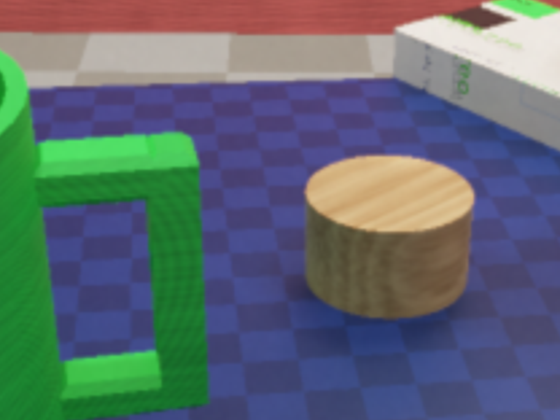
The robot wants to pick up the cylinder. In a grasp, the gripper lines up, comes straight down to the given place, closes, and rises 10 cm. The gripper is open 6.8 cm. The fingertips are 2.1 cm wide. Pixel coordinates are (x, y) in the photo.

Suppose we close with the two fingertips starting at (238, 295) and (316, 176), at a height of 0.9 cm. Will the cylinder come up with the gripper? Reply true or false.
false
